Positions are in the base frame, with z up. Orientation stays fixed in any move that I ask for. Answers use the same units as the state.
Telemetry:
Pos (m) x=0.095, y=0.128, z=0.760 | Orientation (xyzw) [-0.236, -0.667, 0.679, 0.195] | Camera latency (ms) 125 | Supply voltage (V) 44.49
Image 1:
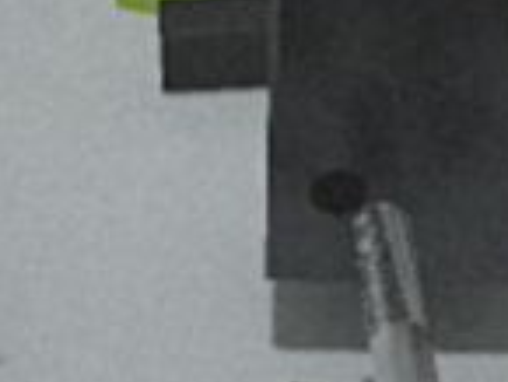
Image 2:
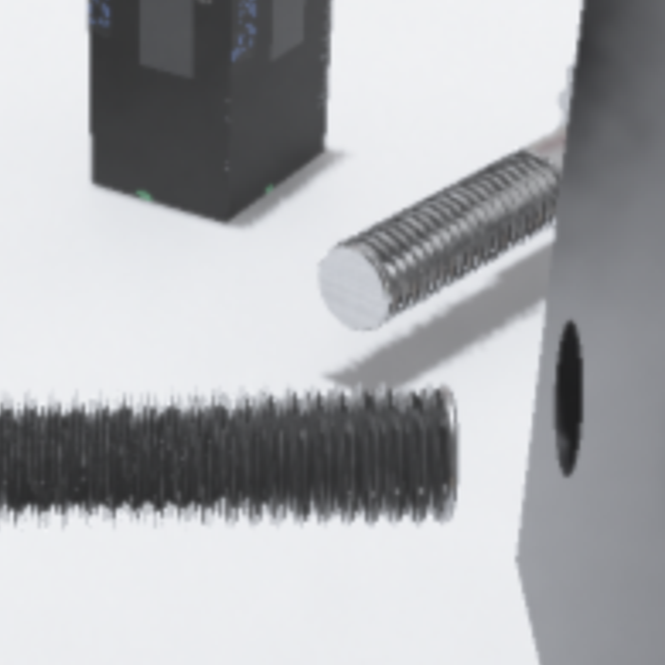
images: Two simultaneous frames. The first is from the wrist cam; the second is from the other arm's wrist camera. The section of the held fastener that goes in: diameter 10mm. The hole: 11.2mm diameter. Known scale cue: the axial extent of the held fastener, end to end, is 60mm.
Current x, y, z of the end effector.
x=0.095, y=0.128, z=0.760
